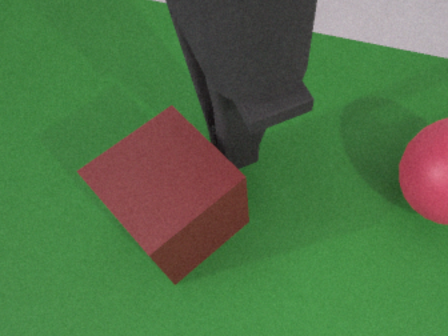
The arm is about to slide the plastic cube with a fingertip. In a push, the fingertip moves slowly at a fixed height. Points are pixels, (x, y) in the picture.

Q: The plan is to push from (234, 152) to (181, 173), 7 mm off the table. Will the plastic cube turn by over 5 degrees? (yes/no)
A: yes
